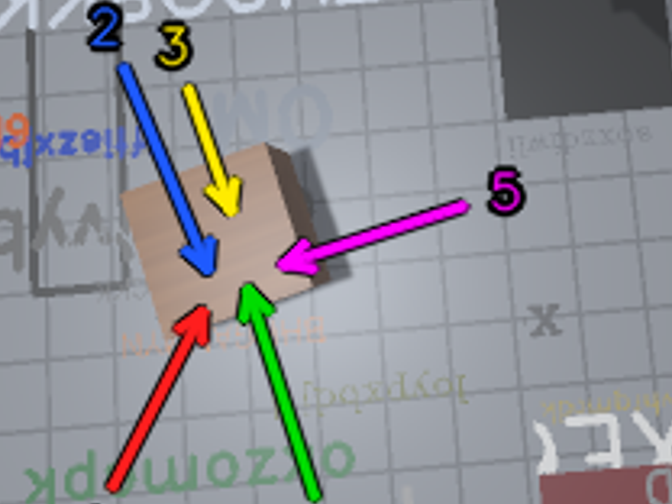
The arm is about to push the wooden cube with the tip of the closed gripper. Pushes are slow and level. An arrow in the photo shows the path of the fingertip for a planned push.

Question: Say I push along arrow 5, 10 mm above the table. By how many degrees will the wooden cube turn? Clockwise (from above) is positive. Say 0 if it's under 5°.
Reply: 18
